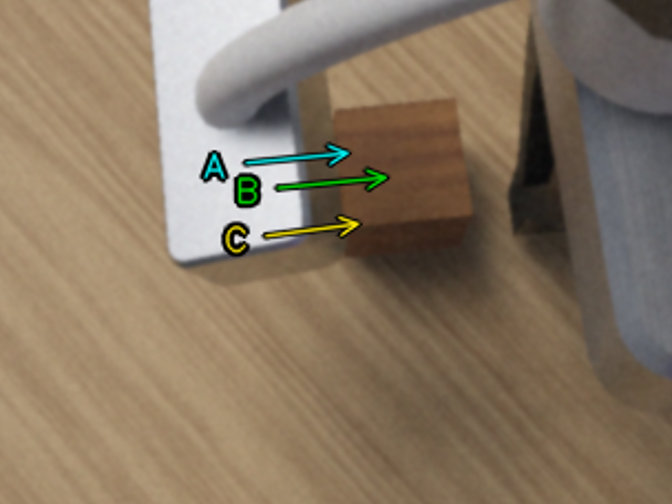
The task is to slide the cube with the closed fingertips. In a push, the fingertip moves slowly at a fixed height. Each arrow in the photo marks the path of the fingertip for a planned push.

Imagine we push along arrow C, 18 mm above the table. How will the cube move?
It slides, and turns counterclockwise by about 15° (seen from above).

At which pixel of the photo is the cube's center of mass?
(398, 179)

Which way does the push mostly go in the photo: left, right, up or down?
right

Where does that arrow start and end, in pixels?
From (265, 235) to (357, 224)
